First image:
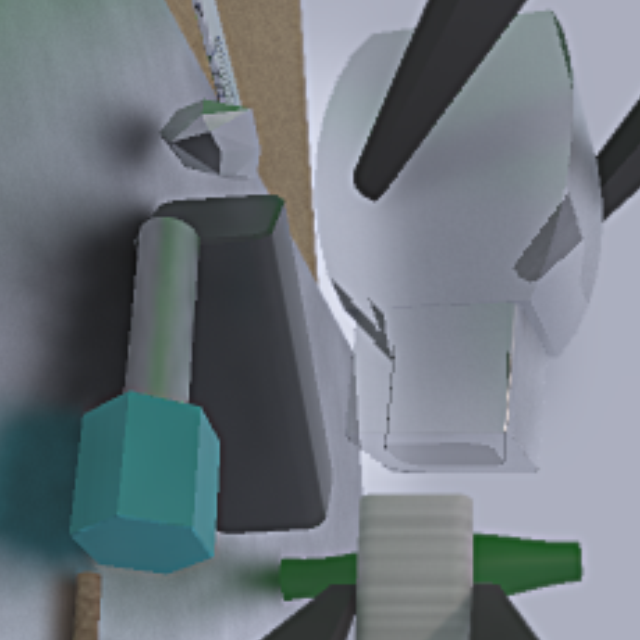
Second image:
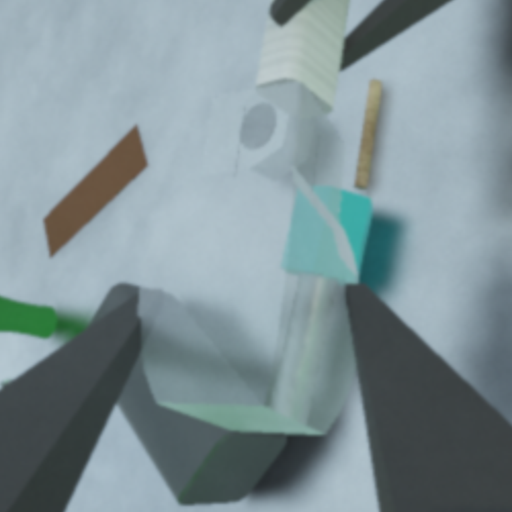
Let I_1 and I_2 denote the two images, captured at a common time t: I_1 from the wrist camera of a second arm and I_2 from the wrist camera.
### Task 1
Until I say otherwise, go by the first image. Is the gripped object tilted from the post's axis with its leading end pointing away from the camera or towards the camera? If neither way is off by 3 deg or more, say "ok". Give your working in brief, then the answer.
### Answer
Leading end at (445, 455)
50 mm back along its center line: (465, 212)
If it were straight, that would be at (447, 229)
The difference has a component of 20.0 px towards the camera
At about 3.13 px/mm, that's 20.0 / 3.13 = 6.4 mm
Its back end leans asin(6.4 / 50) = 7° that way, so its leading end points away from the camera
Final answer: away
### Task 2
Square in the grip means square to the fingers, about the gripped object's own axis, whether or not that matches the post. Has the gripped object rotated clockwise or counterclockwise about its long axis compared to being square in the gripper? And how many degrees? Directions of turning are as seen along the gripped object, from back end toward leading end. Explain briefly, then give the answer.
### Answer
Across its leading end, its midline runs from (367, 455) to (526, 454)
Square in the fingers, that would run from (384, 463) to (512, 445)
So it's rolled about 22° counterclockwise
Final answer: counterclockwise, 22 deg
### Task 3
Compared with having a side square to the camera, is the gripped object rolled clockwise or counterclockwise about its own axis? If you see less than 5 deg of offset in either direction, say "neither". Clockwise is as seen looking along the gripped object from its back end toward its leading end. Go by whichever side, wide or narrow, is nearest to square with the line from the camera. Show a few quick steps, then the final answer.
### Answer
Across its leading end, its midline runs from (367, 455) to (526, 454)
Square to the camera, that would run from (361, 447) to (527, 462)
So it's rolled about 19° clockwise
Final answer: clockwise
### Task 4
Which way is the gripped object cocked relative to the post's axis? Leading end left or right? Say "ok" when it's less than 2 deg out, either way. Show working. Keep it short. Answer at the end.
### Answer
Leading end at (445, 455)
50 mm back along its center line: (465, 212)
If it were straight, that would be at (447, 229)
The difference has a component of 17.0 px right
At about 4.92 px/mm, that's 17.0 / 4.92 = 3.5 mm
Its back end leans asin(3.5 / 50) = 4° that way, so its leading end points left
Final answer: left
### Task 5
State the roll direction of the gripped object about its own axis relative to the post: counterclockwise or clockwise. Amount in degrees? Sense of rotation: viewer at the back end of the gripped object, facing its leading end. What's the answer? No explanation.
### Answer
clockwise, 15 deg
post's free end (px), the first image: (417, 507)
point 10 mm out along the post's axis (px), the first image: (418, 459)
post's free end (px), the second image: (294, 99)
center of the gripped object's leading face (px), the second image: (282, 123)
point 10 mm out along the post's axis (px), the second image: (289, 132)
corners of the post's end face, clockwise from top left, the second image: (248, 87), (291, 75), (338, 111), (297, 120)
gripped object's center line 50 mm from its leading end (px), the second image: (260, 297)
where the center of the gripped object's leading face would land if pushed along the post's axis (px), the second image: (288, 89)
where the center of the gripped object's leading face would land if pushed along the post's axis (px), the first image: (444, 503)
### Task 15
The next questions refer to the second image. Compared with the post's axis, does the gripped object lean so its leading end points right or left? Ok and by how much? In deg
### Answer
left, 2 deg
